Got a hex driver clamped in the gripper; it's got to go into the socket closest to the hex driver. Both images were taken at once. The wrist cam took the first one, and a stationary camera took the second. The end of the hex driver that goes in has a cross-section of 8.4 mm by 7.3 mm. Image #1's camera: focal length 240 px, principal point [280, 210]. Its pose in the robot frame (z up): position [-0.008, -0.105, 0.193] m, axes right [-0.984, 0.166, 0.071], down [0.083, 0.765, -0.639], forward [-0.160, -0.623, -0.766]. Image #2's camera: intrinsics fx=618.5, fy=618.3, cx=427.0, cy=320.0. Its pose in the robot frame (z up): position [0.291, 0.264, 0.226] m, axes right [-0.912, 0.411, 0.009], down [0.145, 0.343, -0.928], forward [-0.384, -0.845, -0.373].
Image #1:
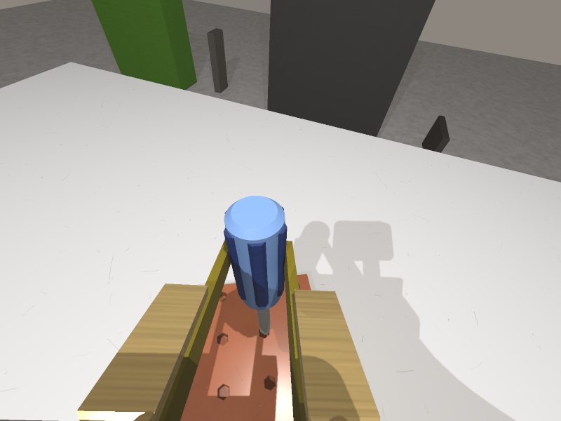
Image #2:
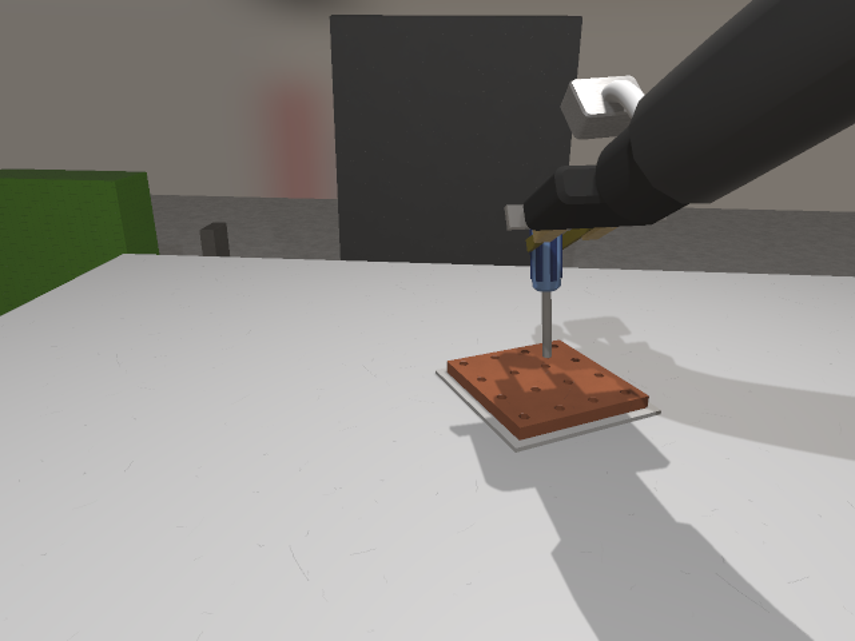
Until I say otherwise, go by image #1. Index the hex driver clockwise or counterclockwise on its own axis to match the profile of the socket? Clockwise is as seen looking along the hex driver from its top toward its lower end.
counterclockwise
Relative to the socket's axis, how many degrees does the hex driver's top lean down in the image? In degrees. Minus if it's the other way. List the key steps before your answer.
Lower end at [265, 329]
50 mm back along its center line: [262, 301]
If it were straight, that would be at [266, 308]
The difference has a component of 7.1 px up in the image
At about 1.61 px/mm, that's 7.1 / 1.61 = 4.4 mm
Its top leans asin(4.4 / 50) = 5° that way, so its lower end points down in the image
=> -5
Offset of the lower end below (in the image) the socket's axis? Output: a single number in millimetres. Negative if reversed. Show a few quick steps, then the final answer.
Lower end at [265, 329], socket at [264, 332]
Gap along the axis ≈ 9.1 mm
Pushed straight in, it lands at [264, 332]
Its miss has a component of 0.3 px down in the image
Scale that way ≈ 1.34 px/mm
Offset = 0.3 / 1.34 = 0.2 mm
=> +0.2
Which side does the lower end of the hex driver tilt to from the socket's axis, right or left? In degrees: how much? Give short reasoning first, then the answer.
Lower end at [265, 329]
50 mm back along its center line: [262, 301]
If it were straight, that would be at [266, 308]
The difference has a component of 4.6 px left
At about 1.58 px/mm, that's 4.6 / 1.58 = 2.9 mm
Its top leans asin(2.9 / 50) = 3° that way, so its lower end points right
=> right, 3°
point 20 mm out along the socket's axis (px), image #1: [264, 325]
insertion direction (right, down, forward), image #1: [-0.07, 0.64, 0.77]
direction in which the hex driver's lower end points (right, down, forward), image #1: [-0.01, 0.71, 0.71]
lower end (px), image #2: [547, 356]
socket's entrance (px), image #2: [545, 366]
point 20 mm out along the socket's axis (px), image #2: [547, 345]
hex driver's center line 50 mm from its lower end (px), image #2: [546, 304]
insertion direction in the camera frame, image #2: [-0.01, 0.93, 0.37]
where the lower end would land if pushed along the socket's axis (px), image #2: [546, 366]
